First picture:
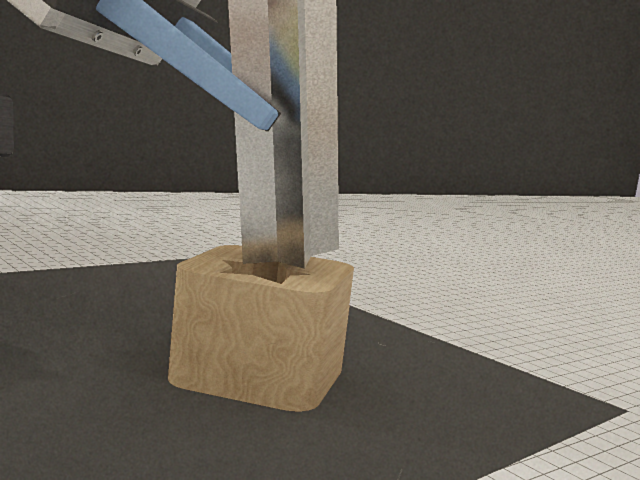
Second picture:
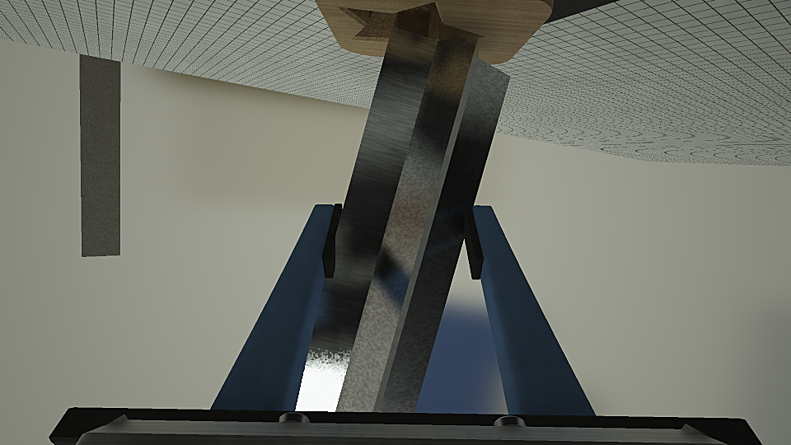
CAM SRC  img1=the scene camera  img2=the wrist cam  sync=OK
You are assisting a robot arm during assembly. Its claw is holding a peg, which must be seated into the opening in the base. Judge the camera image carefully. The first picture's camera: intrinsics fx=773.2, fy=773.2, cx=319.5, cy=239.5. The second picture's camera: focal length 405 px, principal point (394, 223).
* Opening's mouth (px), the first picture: (262, 268)
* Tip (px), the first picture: (286, 251)
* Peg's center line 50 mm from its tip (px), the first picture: (282, 134)
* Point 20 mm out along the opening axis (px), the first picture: (267, 220)
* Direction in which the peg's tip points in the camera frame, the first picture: [0.02, 0.94, 0.33]
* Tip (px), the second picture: (445, 58)
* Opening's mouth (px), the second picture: (407, 30)
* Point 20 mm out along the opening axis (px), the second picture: (401, 95)
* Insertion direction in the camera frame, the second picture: [0.09, -0.99, -0.13]
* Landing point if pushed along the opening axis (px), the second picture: (447, 39)
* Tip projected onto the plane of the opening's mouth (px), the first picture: (285, 264)
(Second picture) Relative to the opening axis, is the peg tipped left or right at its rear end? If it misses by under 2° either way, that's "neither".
Left
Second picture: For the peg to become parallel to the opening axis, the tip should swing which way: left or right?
Left
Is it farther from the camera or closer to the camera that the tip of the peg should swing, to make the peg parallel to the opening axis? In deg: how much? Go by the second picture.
Closer, 5°
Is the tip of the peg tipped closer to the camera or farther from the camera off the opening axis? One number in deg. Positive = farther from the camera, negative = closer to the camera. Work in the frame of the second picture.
5
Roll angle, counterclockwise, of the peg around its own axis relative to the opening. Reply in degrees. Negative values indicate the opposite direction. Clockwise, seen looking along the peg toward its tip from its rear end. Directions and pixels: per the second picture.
0
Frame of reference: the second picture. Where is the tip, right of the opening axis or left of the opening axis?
Right
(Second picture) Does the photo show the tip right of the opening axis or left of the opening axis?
Right
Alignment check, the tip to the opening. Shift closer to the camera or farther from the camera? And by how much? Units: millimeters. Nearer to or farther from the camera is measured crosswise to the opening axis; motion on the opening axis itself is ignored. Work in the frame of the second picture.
Closer, 6 mm
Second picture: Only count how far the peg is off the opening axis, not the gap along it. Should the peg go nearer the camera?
Yes
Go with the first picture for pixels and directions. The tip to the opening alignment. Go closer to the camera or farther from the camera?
Closer
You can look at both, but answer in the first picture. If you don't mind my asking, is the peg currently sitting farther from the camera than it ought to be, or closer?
farther
